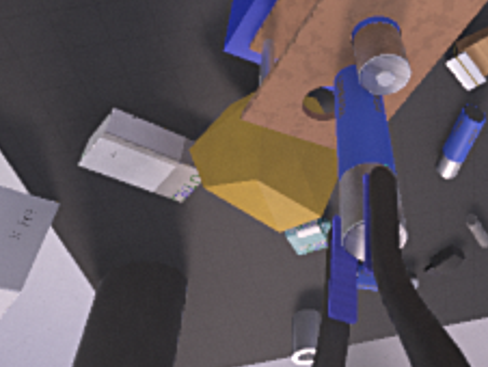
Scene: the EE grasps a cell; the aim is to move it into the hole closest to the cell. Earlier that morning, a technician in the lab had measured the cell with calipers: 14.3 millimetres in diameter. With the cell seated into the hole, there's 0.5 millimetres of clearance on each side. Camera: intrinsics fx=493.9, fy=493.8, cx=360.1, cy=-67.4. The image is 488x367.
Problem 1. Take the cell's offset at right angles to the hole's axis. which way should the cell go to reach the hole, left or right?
left
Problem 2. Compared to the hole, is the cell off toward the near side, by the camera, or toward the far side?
Toward the near side, 8 mm.
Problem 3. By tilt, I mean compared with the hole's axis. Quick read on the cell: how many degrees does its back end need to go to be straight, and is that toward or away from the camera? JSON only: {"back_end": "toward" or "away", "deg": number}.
{"back_end": "away", "deg": 3}
